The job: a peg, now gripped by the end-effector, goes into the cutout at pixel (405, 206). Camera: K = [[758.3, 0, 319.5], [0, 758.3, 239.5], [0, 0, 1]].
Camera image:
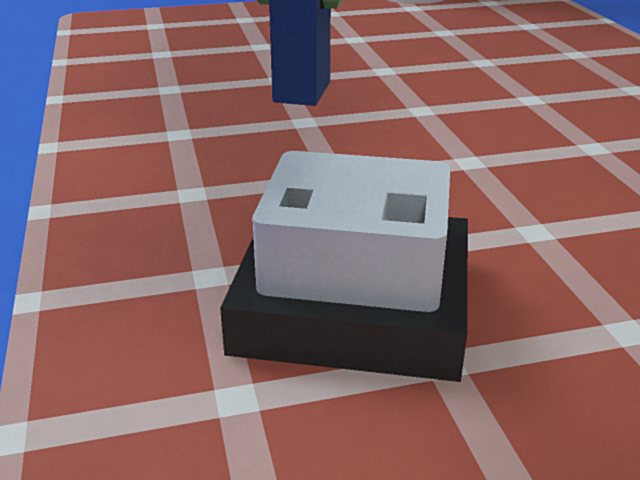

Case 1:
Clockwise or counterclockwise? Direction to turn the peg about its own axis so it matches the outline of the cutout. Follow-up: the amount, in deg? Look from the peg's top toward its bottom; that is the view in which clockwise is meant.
counterclockwise, 3 deg
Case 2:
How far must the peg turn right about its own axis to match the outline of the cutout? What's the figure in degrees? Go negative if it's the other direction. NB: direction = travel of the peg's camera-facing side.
3
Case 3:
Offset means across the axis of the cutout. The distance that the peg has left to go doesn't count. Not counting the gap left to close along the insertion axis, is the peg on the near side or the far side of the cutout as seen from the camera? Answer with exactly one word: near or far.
near
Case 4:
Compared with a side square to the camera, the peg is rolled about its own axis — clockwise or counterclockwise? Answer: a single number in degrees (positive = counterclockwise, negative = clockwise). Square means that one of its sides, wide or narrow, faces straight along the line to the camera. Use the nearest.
-14
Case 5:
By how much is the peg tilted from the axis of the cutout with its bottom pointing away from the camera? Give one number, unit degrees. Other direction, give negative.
0
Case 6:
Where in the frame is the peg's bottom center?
x=302, y=93
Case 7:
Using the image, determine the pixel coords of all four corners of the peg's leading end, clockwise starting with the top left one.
x=290, y=81, x=328, y=84, x=315, y=106, x=274, y=102
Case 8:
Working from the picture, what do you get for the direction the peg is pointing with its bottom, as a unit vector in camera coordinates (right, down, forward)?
[0.00, 0.85, 0.53]
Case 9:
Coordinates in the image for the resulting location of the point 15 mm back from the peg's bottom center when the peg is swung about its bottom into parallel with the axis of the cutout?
x=301, y=28
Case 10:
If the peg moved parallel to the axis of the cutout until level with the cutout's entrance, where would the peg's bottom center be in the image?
x=303, y=227
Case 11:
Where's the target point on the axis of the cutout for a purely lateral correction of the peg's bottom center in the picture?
x=414, y=77
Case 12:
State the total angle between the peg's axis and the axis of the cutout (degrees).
0 deg
